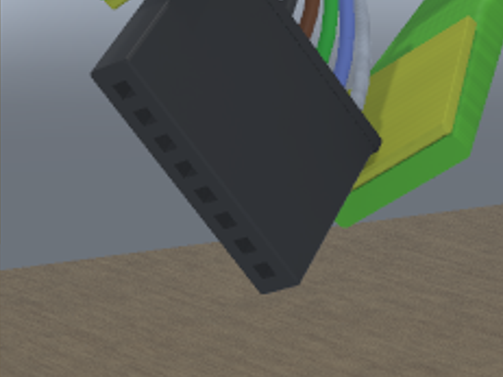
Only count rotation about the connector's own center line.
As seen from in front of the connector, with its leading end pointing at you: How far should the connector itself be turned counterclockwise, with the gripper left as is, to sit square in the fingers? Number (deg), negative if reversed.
7
